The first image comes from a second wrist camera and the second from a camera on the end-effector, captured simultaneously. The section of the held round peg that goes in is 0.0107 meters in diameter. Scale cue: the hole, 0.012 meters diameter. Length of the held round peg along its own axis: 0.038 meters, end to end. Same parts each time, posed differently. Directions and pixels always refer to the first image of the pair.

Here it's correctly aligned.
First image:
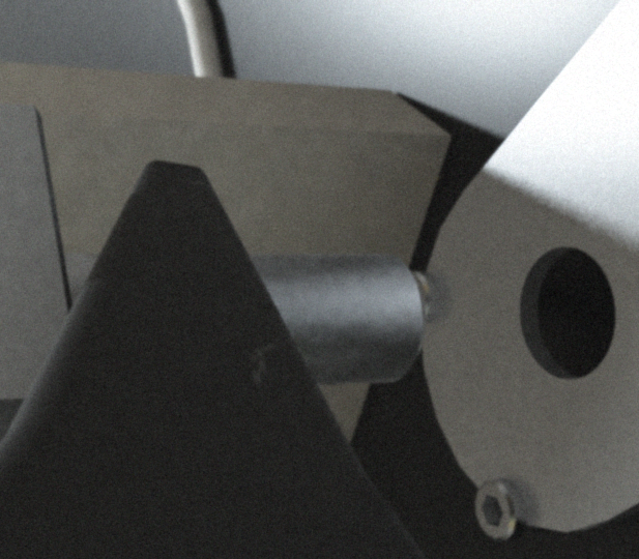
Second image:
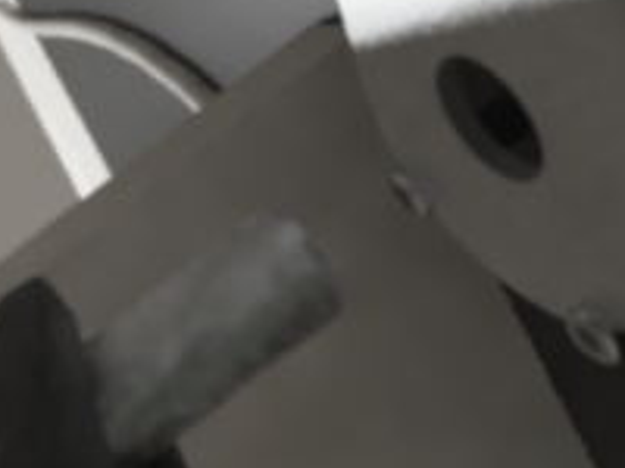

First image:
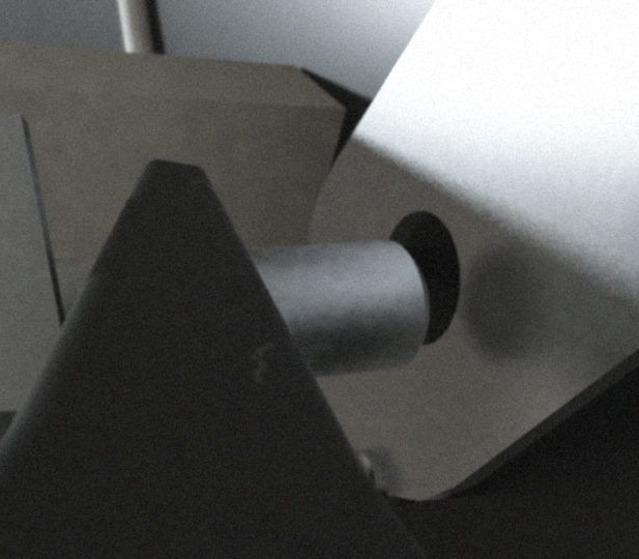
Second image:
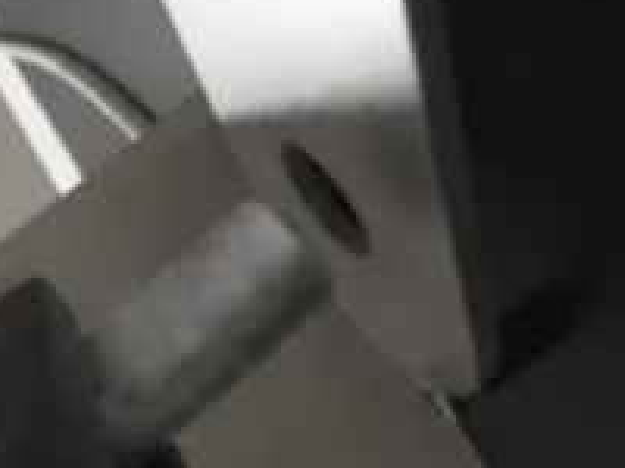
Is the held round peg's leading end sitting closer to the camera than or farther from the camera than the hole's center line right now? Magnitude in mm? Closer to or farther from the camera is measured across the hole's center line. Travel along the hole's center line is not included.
Closer, 4.2 mm
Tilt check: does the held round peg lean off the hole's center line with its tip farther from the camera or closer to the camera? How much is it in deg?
Closer, 2°

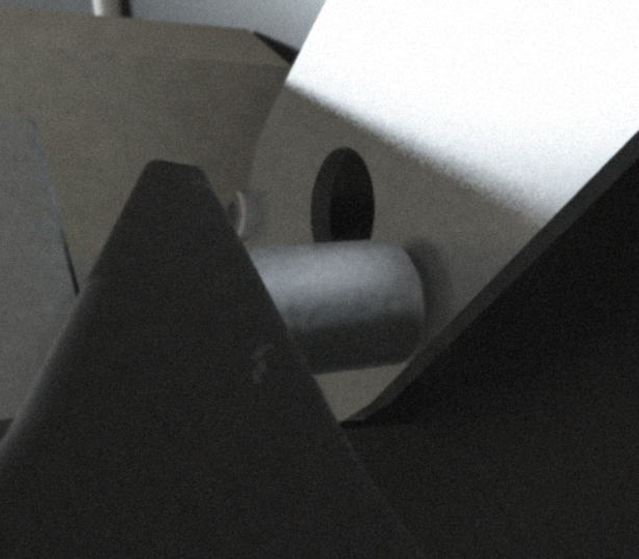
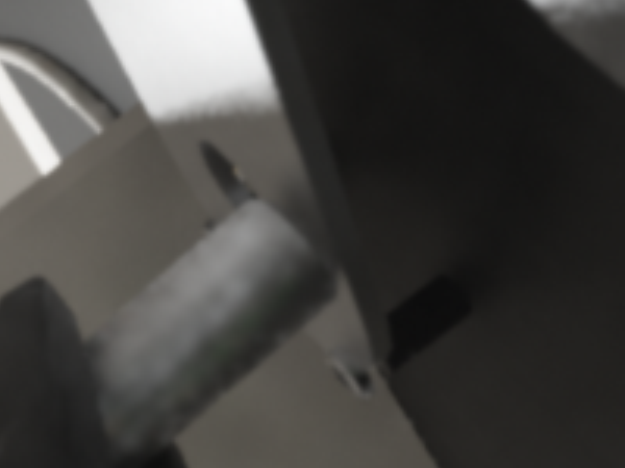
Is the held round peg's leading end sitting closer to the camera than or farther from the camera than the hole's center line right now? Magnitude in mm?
Closer, 10.0 mm
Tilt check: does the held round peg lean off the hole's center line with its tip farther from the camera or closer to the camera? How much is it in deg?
Farther, 2°

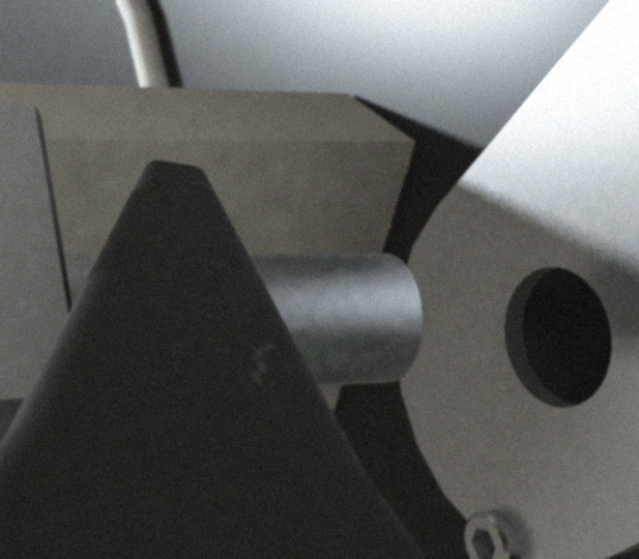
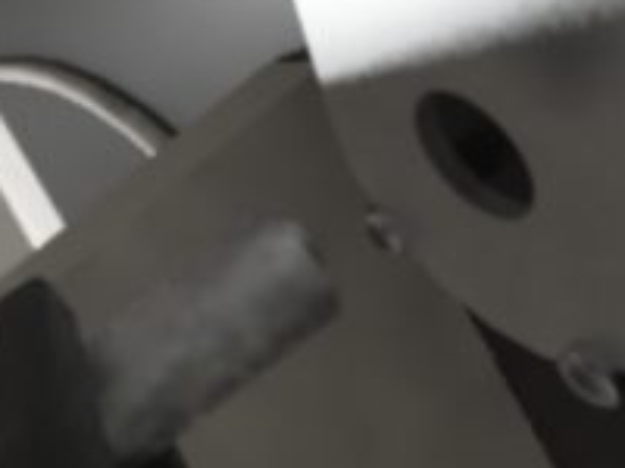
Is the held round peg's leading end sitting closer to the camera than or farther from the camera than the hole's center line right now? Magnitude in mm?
Farther, 4.1 mm
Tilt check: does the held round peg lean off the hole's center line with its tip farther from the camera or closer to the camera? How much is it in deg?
Closer, 3°
